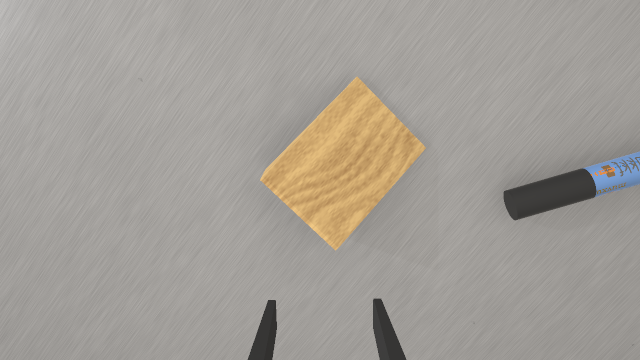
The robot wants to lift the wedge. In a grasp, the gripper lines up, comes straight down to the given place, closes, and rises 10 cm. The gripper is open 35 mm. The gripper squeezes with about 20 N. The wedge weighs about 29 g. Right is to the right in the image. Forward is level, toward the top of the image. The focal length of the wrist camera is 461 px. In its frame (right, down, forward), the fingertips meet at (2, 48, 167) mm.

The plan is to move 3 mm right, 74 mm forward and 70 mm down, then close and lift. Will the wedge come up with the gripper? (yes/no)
no
